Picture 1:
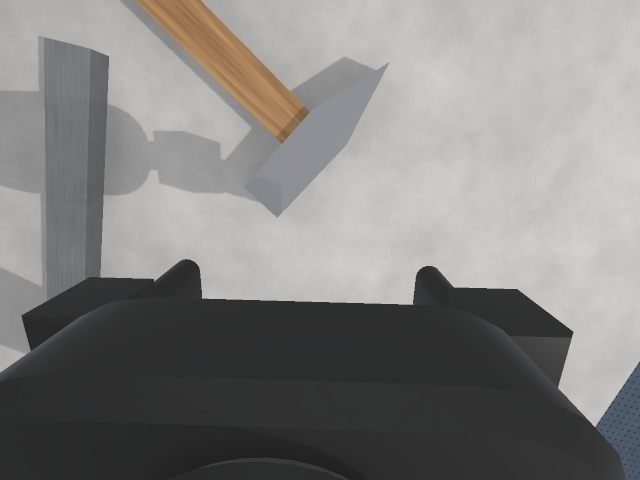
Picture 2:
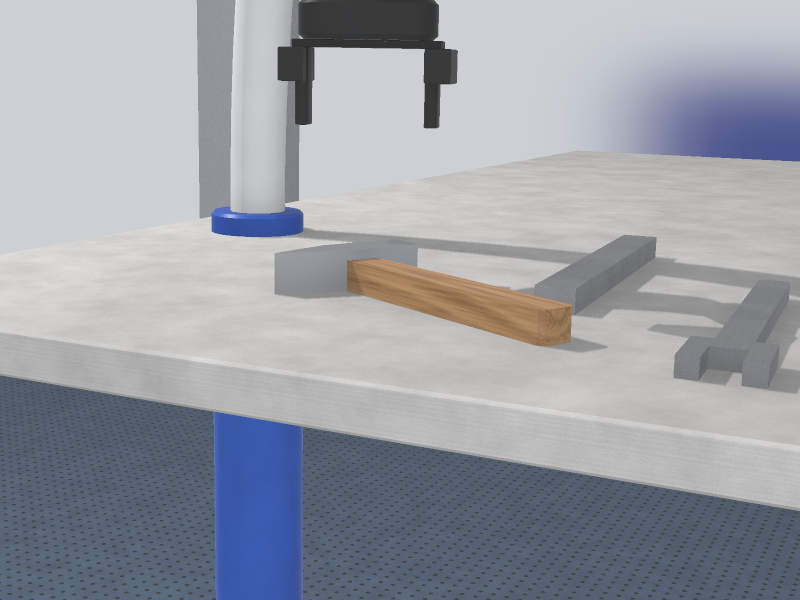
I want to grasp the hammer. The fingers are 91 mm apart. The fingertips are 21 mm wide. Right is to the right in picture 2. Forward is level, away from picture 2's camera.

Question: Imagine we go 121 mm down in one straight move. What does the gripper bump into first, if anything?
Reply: The table
